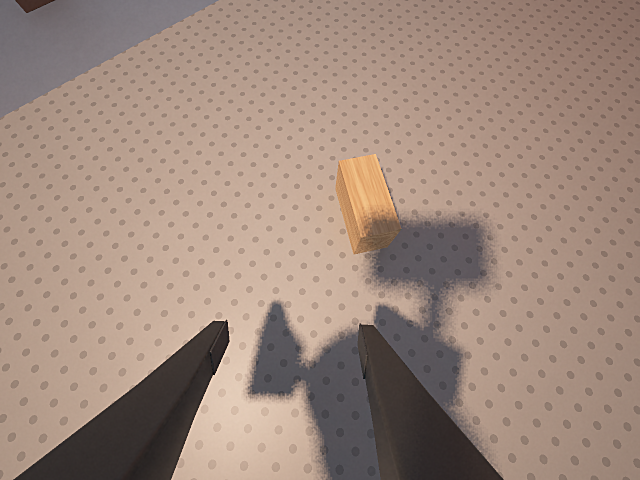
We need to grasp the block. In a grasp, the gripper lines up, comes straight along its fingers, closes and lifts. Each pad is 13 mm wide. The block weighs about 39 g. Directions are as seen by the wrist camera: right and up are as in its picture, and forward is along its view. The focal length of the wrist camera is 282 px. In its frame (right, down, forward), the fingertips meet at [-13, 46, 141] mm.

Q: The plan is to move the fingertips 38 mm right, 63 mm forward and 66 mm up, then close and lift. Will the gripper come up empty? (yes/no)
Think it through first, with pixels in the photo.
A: Open fingertips: [309, 211] and [399, 214]
Their height above the table: 25 mm
Way in: clear.
The fingers overlap it by 25 mm from their tips.
Width at the pads: 27 mm
Once gripped, the pads press on it head-on.
Weight: about 39 g
Center of mass: [364, 206]
The pads can hold that.
Answer: no
